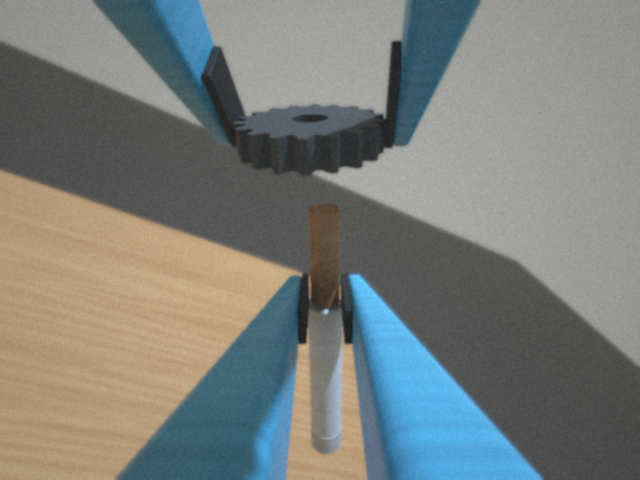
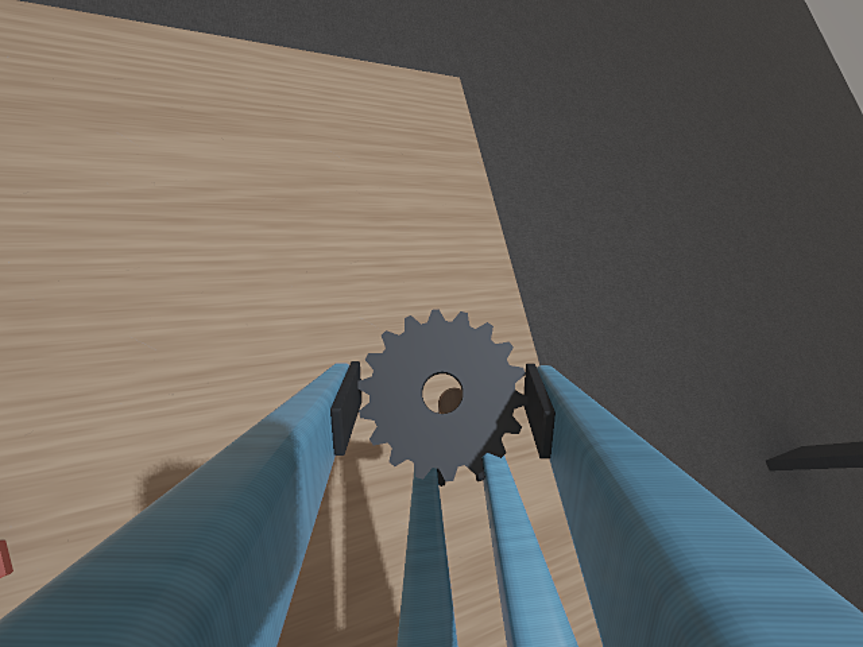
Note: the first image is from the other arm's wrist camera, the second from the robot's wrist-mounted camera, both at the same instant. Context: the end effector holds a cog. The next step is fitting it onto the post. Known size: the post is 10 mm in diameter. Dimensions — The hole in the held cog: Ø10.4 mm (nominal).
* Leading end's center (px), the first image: (311, 149)
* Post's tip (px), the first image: (324, 207)
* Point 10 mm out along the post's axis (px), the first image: (324, 175)
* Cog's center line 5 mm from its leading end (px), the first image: (310, 132)
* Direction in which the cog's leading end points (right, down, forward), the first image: [0.03, 0.85, 0.52]
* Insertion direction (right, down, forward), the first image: [0.01, 0.92, 0.38]
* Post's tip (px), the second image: (454, 403)
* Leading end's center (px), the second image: (442, 393)
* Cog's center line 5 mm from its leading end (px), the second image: (442, 393)
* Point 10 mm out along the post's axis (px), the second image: (455, 397)
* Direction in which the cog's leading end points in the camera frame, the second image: [0.02, 0.17, 0.98]
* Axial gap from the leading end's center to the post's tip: 17 mm
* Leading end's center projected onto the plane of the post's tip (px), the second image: (442, 404)
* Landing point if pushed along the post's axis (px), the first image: (312, 207)
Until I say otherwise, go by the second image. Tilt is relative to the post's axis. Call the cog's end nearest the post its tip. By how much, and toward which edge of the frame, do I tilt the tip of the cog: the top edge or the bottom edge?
9° toward the bottom edge
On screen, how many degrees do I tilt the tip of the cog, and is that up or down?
9°, down
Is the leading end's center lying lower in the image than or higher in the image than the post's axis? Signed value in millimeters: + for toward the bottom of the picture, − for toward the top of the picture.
0
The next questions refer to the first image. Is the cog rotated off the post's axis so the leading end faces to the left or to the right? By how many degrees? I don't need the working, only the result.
1 degree right
